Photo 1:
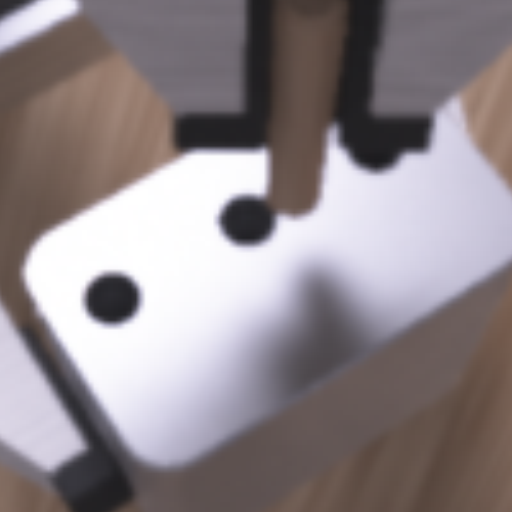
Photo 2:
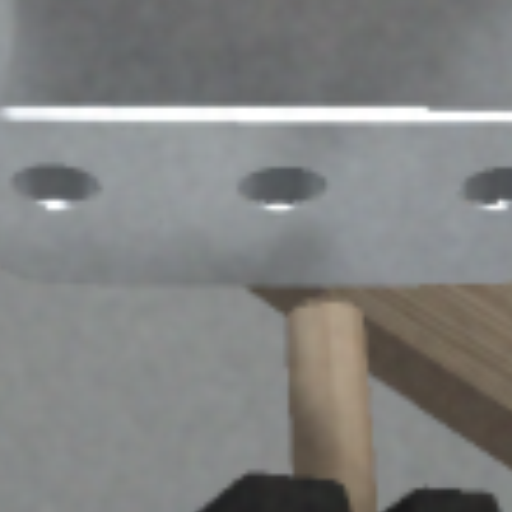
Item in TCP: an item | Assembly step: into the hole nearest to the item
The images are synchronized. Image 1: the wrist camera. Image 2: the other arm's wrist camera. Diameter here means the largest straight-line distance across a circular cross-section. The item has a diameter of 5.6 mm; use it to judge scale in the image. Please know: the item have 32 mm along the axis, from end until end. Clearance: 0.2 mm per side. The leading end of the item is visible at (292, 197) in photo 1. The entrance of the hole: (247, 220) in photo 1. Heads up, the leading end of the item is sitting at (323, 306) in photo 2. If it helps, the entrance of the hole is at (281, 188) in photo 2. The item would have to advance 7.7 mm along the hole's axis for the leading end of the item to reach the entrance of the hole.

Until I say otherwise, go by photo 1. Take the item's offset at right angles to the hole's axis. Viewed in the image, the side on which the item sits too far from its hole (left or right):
Right

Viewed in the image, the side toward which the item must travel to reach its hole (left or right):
Left
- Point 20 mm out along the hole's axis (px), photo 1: (248, 122)
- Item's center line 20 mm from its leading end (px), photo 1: (303, 85)
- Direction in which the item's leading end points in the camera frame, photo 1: [0.01, 0.42, 0.91]
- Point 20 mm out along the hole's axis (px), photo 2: (290, 462)
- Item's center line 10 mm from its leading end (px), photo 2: (331, 440)
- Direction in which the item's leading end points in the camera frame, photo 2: [-0.01, -0.84, 0.54]
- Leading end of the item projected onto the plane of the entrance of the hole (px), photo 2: (318, 210)
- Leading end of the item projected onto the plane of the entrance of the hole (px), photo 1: (290, 231)
